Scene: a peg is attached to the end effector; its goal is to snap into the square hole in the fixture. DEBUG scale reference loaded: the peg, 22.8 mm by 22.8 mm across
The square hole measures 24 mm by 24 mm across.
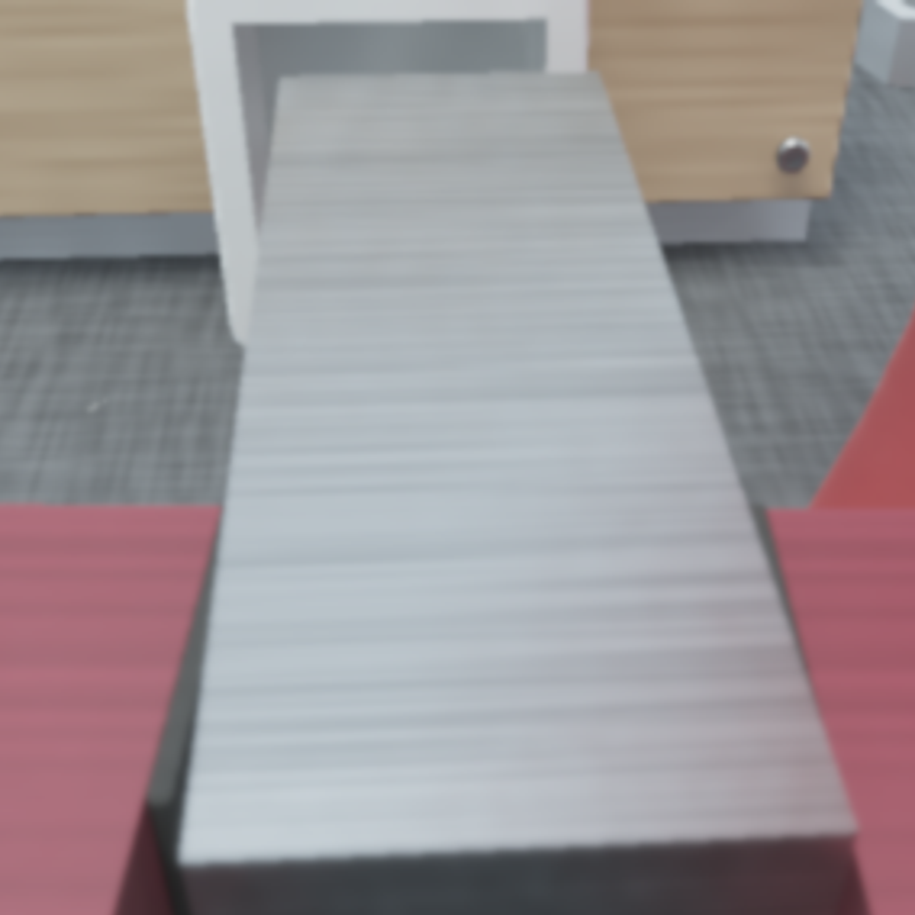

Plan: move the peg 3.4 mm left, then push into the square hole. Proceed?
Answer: Yes. It's already straight, so go ahead.
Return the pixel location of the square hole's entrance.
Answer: [397, 180]
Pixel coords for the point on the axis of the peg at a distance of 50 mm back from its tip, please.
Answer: [481, 640]
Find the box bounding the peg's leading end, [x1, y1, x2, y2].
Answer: [280, 71, 598, 369]
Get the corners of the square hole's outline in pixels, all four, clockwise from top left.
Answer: [230, 23], [548, 18], [539, 314], [266, 321]
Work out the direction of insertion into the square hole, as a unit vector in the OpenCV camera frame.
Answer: [-0.07, -0.71, 0.71]
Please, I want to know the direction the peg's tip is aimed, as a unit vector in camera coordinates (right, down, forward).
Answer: [-0.07, -0.70, 0.71]
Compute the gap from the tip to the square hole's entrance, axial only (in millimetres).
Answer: 9.5 mm
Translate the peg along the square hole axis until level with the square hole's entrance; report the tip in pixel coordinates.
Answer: [439, 180]
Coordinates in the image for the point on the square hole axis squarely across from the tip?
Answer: [399, 230]
